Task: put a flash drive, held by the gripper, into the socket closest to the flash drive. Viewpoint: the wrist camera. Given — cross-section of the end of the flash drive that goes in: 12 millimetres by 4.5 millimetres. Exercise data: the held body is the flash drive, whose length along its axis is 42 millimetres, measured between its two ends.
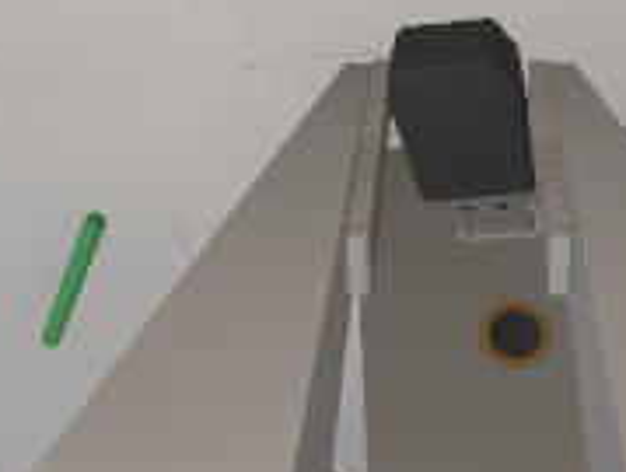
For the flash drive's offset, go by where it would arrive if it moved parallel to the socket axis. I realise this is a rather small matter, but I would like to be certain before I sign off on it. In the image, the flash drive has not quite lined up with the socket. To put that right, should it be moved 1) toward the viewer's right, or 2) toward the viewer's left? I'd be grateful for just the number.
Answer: 1

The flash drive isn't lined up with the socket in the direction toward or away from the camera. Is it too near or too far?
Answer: Too near

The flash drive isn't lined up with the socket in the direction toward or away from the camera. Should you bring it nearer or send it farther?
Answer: Farther

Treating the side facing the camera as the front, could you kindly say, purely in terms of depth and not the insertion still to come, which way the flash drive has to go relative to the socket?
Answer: Toward the back

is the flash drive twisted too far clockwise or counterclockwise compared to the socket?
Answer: clockwise

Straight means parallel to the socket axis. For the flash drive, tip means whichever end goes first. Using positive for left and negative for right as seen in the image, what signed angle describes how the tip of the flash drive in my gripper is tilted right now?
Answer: -9.0°
